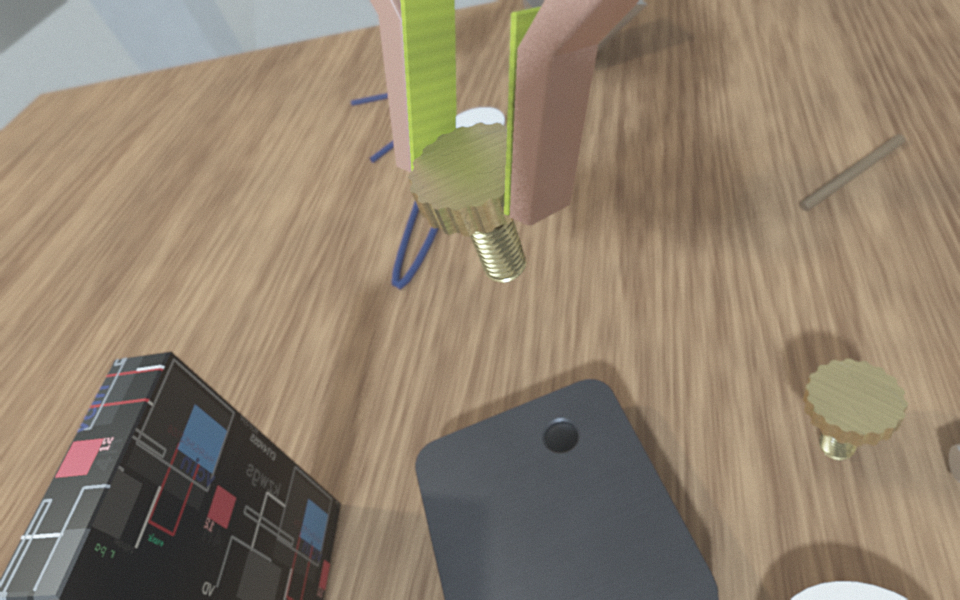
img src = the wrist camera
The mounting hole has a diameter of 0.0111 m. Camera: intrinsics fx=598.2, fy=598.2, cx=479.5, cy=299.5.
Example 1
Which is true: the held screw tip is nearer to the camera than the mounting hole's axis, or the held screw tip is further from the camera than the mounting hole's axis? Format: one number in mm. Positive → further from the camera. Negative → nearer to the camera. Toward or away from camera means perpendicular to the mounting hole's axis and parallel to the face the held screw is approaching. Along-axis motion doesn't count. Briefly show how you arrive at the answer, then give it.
Tip at (505, 266), mounting hole at (560, 435)
Gap along the axis ≈ 79.7 mm
Pushed straight in, it lands at (563, 433)
Its miss has a component of 1.7 px further from the camera
Scale that way ≈ 2.8 px/mm
Offset = 1.7 / 2.8 = 0.6 mm
So: 0.6
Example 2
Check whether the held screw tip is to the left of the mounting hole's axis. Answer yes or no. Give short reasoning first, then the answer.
Tip at (505, 266), mounting hole at (560, 435)
Gap along the axis ≈ 79.7 mm
Pushed straight in, it lands at (563, 433)
Its miss has a component of 2.8 px to the right
Scale that way ≈ 3.11 px/mm
Offset = 2.8 / 3.11 = 0.9 mm
So: no
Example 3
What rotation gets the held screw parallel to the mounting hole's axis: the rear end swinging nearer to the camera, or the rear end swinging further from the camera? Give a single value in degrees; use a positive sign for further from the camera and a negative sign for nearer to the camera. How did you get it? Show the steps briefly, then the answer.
If it were straight, the held screw would be seen about 46° from end-on
It's seen about 42° from end-on
Its rear end leans 46 - 42 = 4° nearer to the camera, so its tip points further from the camera
So: 4
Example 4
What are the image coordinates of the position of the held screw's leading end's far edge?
(500, 251)
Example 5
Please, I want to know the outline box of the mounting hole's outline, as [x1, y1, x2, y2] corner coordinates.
[543, 420, 578, 451]
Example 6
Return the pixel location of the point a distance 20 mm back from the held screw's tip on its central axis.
(483, 203)
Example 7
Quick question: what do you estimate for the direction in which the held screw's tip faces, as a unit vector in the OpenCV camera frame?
[0.26, 0.58, 0.77]
